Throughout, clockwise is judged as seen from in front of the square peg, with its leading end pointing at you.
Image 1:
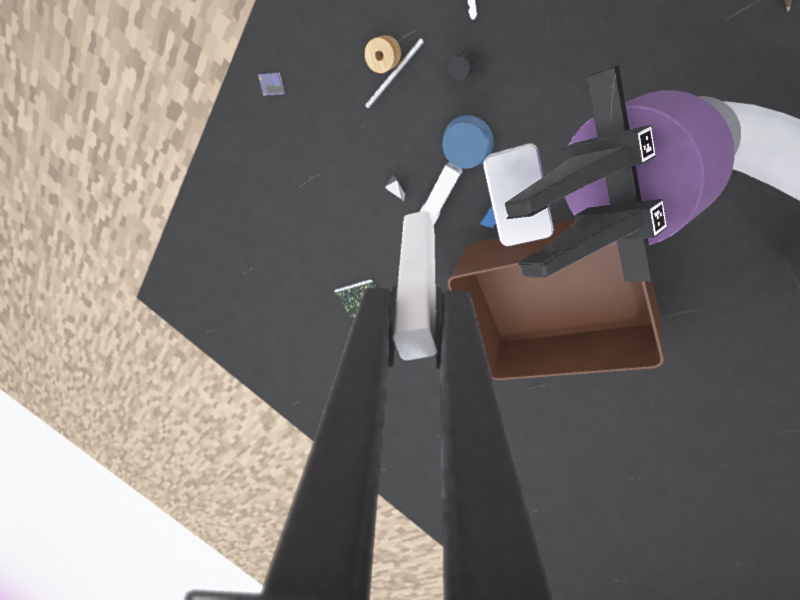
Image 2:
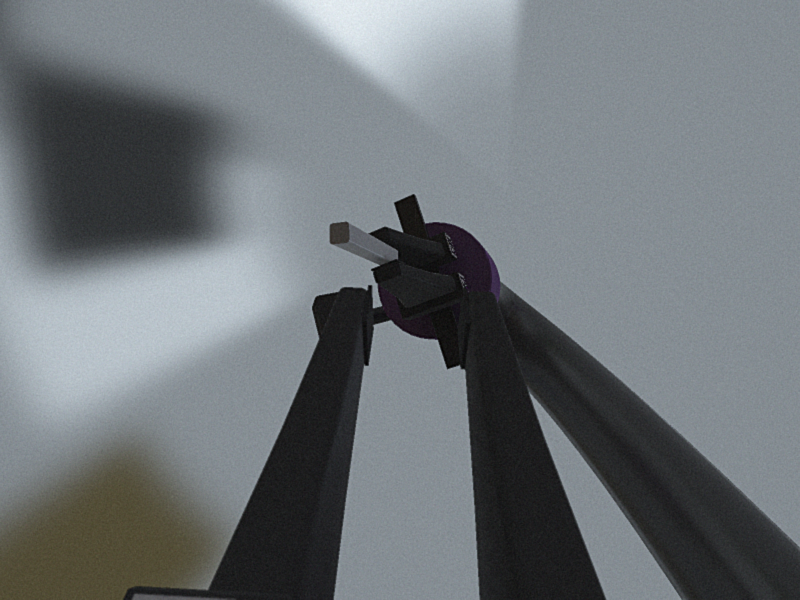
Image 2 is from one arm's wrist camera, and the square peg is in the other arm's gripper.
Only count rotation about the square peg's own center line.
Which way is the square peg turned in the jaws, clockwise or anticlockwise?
clockwise
